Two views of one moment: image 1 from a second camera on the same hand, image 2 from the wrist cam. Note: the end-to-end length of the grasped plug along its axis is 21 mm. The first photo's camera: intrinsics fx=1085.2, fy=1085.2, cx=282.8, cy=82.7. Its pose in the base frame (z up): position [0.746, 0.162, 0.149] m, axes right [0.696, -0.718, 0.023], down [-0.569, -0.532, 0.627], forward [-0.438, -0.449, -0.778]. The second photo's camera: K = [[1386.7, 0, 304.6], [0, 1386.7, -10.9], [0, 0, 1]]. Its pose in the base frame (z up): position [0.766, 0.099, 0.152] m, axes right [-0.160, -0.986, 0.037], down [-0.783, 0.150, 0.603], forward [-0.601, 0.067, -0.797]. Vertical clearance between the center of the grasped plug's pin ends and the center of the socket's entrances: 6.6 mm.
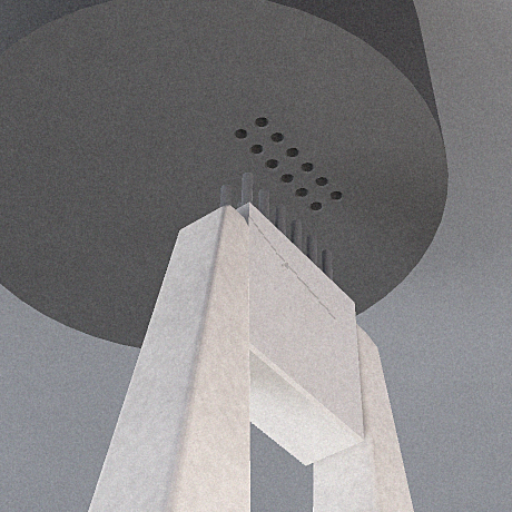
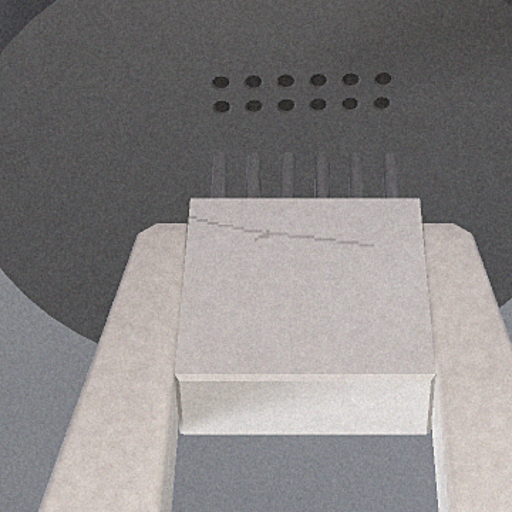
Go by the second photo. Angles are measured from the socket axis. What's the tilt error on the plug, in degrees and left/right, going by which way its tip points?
2° right

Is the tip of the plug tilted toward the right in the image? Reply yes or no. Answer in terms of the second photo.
yes

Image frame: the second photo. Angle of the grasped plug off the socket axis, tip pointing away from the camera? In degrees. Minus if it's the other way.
0

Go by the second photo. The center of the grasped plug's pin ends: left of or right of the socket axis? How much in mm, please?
left, 0.1 mm

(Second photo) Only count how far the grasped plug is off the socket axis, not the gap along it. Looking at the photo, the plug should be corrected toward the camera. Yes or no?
Yes

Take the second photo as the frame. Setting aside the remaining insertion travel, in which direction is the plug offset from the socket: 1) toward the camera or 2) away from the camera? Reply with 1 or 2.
2
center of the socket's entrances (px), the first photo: (290, 166)
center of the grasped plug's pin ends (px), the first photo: (277, 221)
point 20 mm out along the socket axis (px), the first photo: (296, 325)
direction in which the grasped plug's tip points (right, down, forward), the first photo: [0.00, -0.60, 0.80]
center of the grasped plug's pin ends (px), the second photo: (305, 168)
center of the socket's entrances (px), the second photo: (302, 94)
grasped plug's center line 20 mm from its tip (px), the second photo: (305, 389)
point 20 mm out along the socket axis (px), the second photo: (313, 291)
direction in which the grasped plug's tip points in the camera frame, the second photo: [0.00, -0.60, 0.80]
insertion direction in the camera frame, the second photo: [-0.04, -0.60, 0.80]
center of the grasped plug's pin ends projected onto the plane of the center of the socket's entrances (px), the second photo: (302, 109)
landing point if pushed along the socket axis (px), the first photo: (276, 173)
